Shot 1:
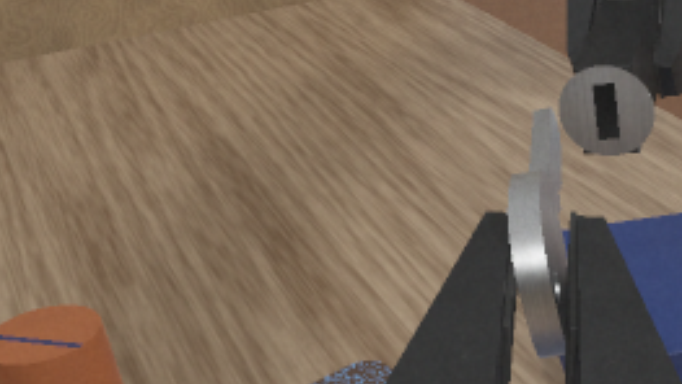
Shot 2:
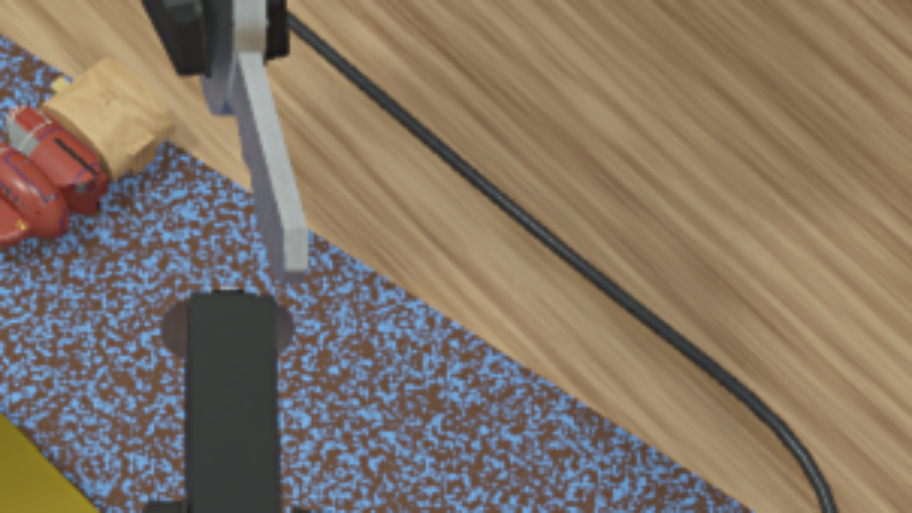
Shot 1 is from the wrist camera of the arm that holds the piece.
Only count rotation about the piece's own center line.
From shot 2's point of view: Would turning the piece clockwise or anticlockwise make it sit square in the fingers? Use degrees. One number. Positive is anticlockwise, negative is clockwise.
14

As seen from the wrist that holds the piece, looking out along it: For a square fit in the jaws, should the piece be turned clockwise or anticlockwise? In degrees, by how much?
14° clockwise
